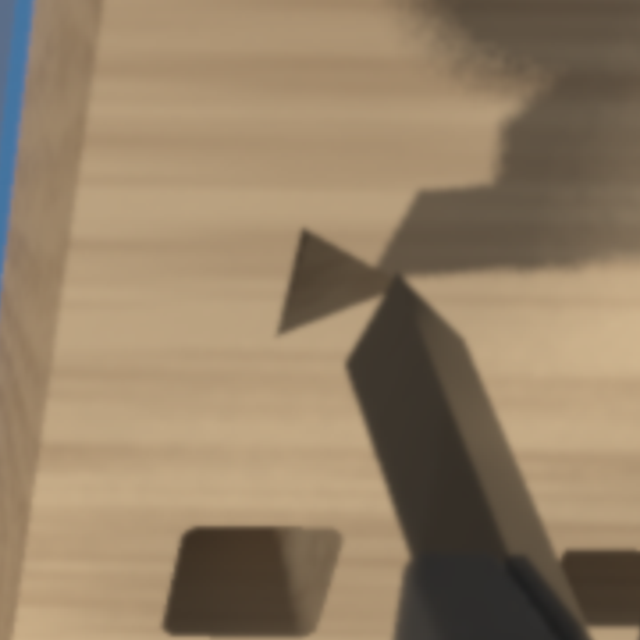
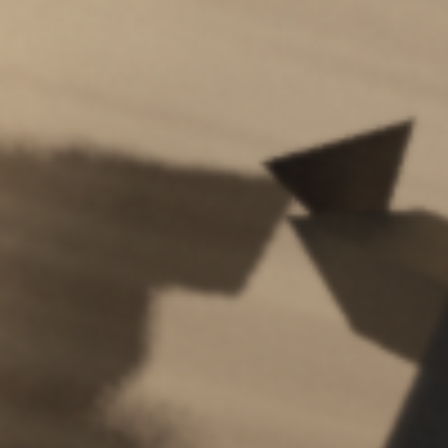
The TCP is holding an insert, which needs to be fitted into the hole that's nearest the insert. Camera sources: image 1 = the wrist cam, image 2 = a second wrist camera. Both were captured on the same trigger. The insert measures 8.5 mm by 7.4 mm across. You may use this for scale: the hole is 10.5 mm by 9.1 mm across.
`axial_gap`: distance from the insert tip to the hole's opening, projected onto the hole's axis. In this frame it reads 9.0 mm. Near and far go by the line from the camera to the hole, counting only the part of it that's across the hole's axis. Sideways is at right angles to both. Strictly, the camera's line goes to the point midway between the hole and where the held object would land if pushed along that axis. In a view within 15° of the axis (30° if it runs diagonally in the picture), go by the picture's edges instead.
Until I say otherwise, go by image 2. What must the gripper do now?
Turn the insert 13.2° anticlockwise, as seen from its rear end. Move the insert 3.8 mm toward the top of the picture and 2.1 mm further from the camera. Then slide it straight in.
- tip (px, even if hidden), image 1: (399, 321)
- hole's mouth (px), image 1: (328, 284)
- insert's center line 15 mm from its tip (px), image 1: (454, 461)
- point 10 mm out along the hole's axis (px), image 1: (357, 367)
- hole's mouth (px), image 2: (348, 185)
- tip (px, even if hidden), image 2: (350, 251)
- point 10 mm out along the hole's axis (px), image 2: (412, 207)
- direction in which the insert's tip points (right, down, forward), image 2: [-0.08, -0.11, 0.99]
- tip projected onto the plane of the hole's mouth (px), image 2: (296, 228)
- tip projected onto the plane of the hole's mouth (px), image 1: (371, 247)
